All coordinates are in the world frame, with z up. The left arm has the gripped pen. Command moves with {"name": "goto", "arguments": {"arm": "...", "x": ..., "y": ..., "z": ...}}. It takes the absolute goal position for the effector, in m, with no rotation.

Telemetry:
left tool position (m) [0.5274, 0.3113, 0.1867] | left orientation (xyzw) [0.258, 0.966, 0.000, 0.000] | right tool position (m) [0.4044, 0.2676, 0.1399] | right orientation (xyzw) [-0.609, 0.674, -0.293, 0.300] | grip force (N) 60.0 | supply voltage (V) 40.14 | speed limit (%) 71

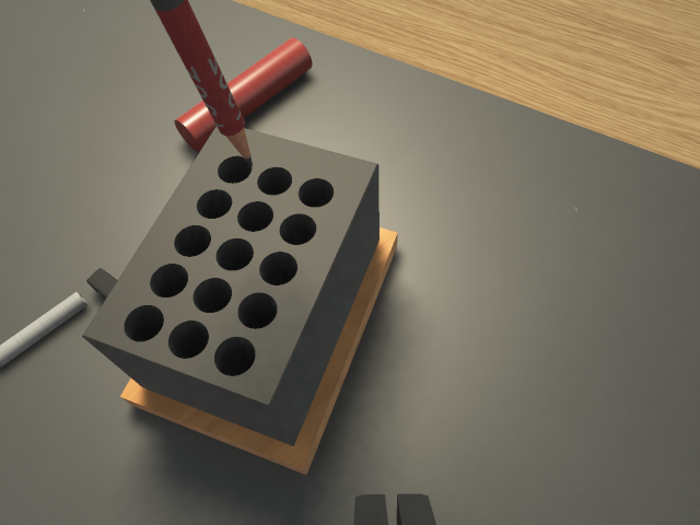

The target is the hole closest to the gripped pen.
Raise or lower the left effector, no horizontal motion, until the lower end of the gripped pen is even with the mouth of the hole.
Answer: {"name": "goto", "arguments": {"arm": "left", "x": 0.5274, "y": 0.3113, "z": 0.1510}}
